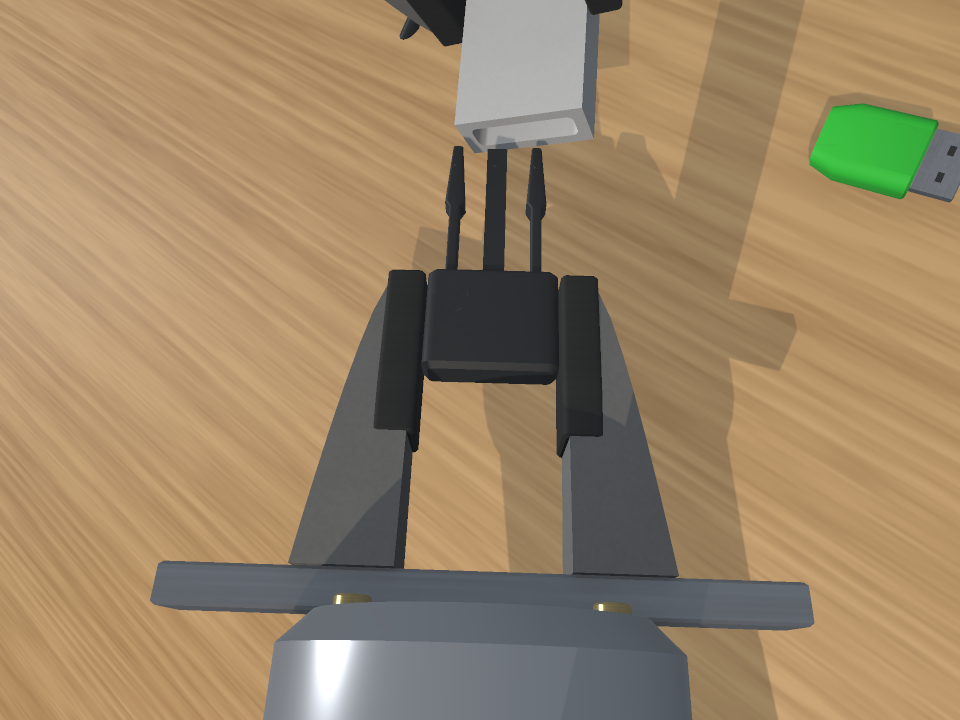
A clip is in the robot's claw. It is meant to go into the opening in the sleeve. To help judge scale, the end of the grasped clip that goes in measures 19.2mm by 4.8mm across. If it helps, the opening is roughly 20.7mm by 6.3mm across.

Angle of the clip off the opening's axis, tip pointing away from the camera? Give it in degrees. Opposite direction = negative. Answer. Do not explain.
12
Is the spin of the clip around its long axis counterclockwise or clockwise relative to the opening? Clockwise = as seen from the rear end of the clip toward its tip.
clockwise
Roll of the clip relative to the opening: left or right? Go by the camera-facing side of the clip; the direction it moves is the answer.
right
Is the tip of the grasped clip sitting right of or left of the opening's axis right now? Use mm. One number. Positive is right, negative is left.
-5.0
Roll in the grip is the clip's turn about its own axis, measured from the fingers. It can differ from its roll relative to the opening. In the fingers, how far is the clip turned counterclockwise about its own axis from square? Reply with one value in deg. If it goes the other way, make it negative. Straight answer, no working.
1
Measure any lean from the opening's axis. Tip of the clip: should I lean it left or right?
Right.
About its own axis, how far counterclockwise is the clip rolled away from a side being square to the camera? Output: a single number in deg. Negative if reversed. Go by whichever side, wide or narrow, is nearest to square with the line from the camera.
1
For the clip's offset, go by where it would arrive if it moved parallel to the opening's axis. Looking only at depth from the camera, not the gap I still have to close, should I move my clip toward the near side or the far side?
Toward the near side.
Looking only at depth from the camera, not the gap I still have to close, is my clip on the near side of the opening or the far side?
It's on the far side.
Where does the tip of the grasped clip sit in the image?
[497, 155]
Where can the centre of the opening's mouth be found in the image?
[524, 132]
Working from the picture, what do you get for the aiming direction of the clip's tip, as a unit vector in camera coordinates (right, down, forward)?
[0.03, -0.91, 0.42]
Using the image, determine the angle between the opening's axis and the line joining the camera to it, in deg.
59°
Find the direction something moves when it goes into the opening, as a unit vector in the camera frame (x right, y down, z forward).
[0.07, -0.97, 0.22]
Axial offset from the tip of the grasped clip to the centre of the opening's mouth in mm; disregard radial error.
4.4 mm
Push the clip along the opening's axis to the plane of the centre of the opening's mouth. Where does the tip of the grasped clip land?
[499, 135]
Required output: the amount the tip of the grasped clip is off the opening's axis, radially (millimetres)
5.4 mm
